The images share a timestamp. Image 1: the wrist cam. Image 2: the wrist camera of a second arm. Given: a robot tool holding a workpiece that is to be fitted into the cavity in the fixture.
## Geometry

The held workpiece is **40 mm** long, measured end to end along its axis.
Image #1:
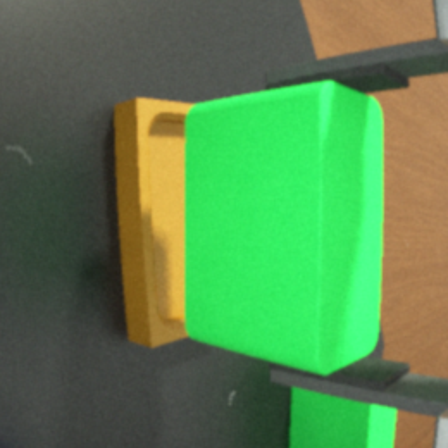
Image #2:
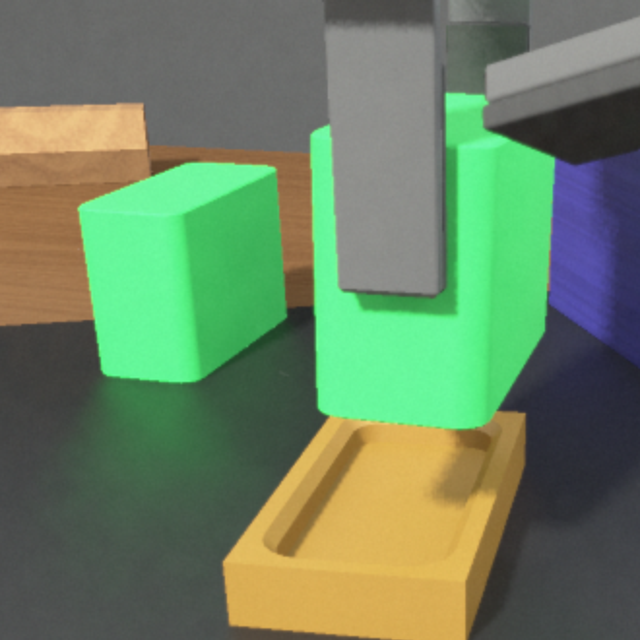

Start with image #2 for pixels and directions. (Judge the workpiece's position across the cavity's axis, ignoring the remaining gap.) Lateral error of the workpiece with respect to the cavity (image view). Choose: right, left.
Right

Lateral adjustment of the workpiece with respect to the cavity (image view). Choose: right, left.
Left

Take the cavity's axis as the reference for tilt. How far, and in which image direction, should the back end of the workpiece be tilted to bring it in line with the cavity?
2° to the left

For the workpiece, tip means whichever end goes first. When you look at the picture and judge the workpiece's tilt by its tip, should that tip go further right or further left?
The tip should go further right.

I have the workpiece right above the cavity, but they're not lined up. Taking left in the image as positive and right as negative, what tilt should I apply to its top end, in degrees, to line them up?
2°

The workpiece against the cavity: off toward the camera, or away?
toward the camera

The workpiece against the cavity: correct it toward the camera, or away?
away

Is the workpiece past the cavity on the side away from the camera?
No
